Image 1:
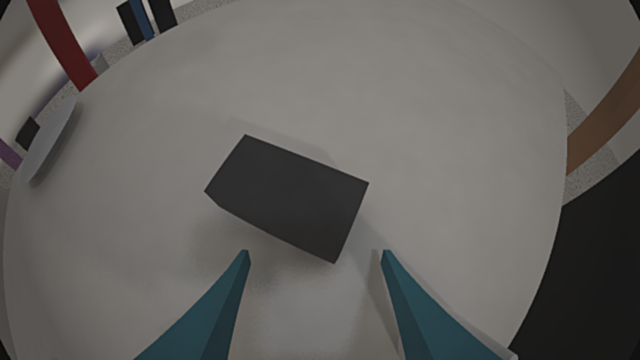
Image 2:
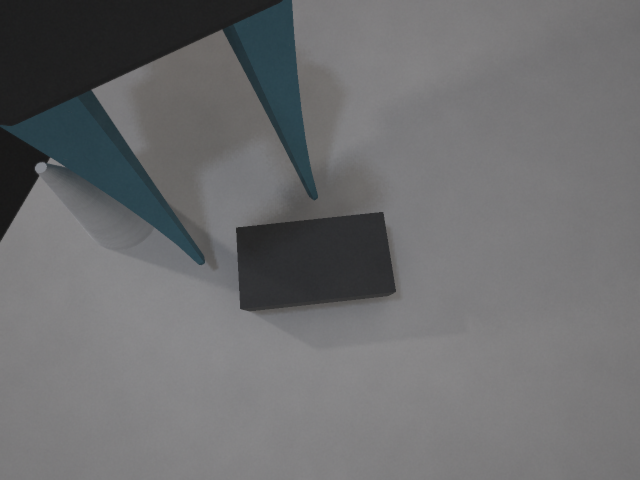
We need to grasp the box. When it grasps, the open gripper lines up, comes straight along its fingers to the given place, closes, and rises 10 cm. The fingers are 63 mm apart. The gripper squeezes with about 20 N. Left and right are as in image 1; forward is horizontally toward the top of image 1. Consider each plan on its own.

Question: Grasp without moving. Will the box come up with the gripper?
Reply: No

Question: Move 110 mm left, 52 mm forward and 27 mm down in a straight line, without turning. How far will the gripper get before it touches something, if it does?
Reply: About 19 mm

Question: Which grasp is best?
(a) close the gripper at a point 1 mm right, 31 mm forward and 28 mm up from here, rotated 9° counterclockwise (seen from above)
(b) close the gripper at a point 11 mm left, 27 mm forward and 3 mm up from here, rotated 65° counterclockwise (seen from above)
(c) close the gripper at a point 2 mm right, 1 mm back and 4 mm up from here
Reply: (b)

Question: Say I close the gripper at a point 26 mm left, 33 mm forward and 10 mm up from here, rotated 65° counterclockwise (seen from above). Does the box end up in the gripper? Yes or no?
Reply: Yes

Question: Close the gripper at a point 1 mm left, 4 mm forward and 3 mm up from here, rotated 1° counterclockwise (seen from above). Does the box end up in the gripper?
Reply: No

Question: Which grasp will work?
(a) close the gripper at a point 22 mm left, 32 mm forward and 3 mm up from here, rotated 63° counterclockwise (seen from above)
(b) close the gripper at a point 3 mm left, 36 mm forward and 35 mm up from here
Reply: (a)

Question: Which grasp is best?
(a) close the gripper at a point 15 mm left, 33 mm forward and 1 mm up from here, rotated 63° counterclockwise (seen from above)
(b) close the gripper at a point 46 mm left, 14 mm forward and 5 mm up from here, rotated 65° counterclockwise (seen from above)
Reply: (a)

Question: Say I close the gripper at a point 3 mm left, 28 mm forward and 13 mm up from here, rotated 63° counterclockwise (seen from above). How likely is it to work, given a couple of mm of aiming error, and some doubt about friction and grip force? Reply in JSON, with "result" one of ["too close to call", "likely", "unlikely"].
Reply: {"result": "likely"}

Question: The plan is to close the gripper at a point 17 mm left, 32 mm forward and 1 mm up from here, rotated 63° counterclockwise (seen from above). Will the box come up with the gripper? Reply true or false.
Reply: true
